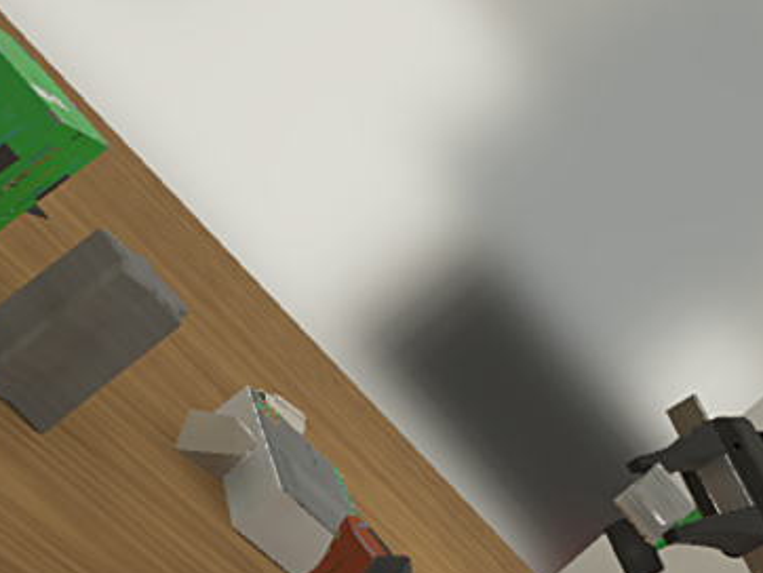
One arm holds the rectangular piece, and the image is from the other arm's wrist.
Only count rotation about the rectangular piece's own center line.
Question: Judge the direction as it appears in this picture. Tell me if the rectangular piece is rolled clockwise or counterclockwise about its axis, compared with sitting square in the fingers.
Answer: Counterclockwise
